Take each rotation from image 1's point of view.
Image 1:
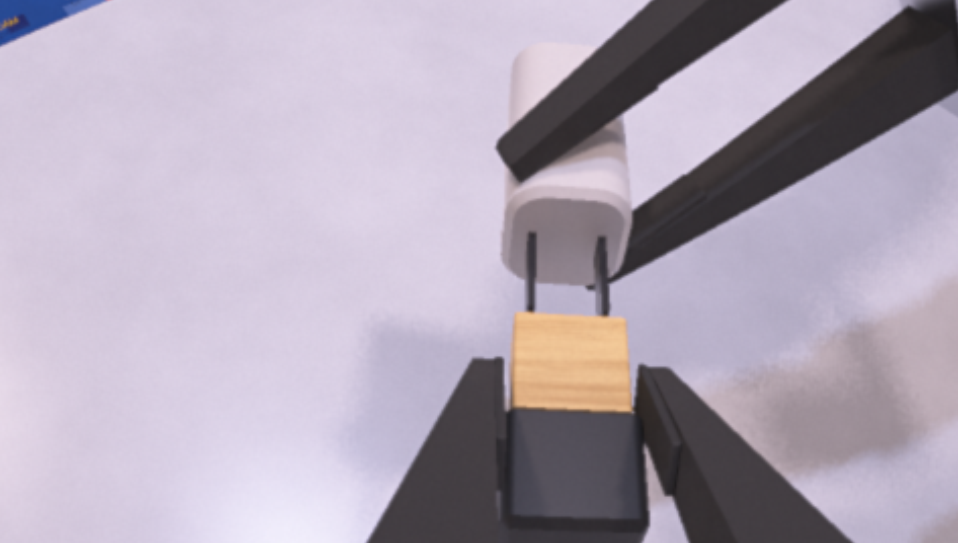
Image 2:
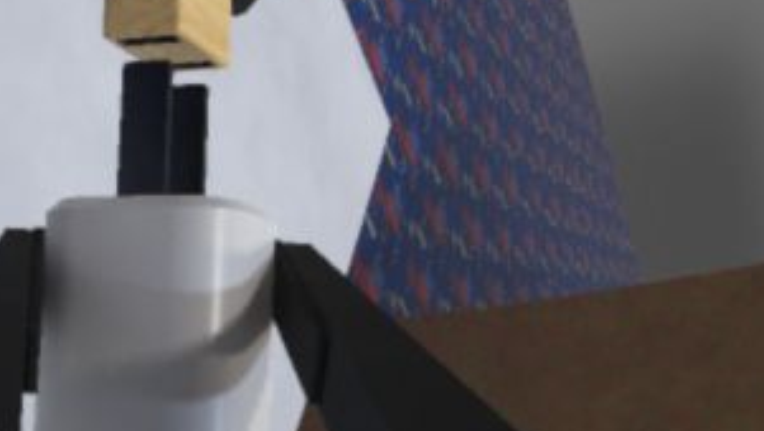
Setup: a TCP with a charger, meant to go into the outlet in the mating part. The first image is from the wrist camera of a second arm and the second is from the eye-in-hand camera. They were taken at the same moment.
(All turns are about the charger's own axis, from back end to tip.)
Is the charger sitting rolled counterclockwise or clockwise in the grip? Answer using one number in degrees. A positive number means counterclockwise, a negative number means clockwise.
-29

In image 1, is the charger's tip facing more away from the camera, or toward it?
Toward

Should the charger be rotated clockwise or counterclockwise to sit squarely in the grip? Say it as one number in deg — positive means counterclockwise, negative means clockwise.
29
